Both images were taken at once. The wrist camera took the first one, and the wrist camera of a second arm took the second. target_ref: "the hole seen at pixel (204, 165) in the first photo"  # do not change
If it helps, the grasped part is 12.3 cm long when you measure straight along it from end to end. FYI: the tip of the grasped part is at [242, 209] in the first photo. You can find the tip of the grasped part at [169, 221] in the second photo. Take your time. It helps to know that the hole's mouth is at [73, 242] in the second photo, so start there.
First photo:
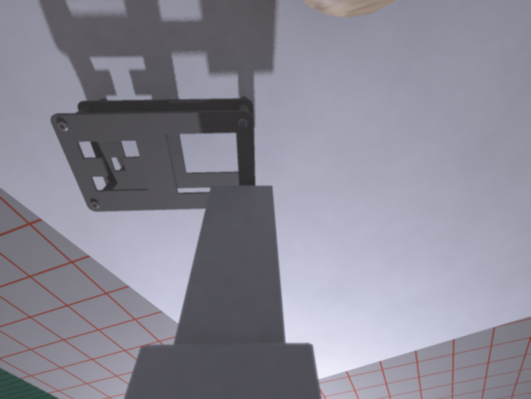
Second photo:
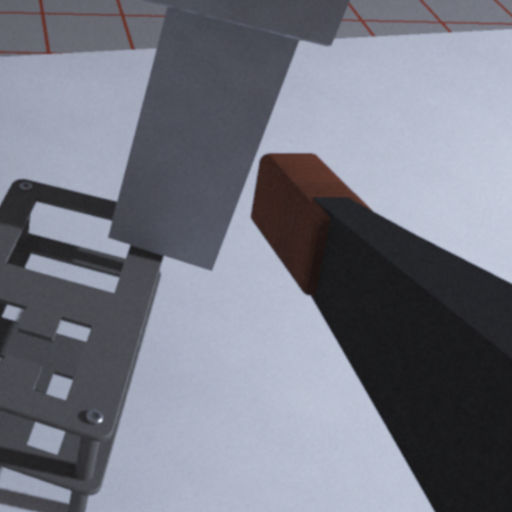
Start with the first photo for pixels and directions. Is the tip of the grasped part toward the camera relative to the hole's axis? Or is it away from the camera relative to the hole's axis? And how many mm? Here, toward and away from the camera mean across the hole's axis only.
Away, 22.6 mm

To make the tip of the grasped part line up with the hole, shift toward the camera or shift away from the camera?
Toward

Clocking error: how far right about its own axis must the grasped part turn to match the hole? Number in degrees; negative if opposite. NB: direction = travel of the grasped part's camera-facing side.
-0.8

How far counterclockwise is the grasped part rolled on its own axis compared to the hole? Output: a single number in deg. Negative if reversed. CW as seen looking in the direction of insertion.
-0.8

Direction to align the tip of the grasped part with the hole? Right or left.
Left

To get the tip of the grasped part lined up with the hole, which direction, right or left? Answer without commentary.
Left

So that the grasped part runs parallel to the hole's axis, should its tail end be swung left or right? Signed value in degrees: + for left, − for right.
-0.6

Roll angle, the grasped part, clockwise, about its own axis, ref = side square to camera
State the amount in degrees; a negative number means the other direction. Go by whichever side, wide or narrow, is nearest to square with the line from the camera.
-4.6

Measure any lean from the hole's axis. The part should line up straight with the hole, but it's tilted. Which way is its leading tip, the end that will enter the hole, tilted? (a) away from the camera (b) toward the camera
b

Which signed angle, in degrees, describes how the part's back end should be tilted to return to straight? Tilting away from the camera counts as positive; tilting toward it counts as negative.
-3.9°
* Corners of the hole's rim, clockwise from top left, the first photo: [165, 134], [235, 133], [239, 192], [177, 194]
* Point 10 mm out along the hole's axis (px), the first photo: [202, 174]
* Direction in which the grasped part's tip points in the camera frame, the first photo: [-0.02, -0.60, 0.80]
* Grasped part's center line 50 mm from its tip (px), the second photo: [209, 95]
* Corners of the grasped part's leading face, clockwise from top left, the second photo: [131, 177], [227, 206], [212, 271], [107, 237]
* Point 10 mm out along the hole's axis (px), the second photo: [76, 218]
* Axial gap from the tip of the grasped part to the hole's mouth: 2.8 mm
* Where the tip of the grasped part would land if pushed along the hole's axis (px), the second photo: [167, 228]
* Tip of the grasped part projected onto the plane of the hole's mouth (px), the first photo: [242, 206]

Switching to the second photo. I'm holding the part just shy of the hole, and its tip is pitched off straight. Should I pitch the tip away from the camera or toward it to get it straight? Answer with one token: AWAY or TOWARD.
TOWARD

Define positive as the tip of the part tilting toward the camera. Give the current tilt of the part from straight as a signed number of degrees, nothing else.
-1.7
